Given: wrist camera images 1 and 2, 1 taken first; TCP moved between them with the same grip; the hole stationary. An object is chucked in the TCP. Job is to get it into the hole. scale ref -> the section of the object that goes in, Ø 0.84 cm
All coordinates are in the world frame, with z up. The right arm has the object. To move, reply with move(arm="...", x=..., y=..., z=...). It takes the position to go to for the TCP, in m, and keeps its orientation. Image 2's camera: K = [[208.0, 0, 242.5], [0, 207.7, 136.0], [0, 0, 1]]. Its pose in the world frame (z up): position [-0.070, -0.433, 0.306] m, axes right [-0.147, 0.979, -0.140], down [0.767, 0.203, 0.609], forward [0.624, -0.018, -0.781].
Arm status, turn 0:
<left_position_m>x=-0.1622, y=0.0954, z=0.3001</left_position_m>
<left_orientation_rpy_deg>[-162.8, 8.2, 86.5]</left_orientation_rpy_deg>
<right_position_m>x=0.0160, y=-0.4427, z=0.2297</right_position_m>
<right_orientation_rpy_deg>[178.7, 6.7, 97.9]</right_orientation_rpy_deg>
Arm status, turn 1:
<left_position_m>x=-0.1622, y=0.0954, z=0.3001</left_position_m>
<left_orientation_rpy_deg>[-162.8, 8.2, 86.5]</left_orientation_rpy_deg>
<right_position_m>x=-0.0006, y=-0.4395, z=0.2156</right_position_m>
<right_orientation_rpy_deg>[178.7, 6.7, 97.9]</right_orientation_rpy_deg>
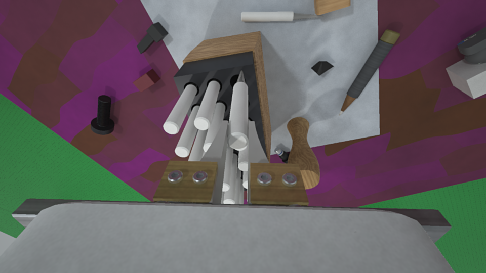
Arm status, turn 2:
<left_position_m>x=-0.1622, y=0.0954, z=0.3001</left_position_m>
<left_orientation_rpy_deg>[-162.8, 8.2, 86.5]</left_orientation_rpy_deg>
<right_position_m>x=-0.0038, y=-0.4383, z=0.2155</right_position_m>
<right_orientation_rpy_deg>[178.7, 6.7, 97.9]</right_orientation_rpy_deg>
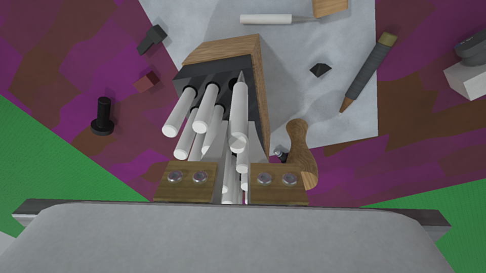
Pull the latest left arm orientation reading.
[-162.8, 8.2, 86.5]
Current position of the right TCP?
x=-0.0038, y=-0.4383, z=0.2155
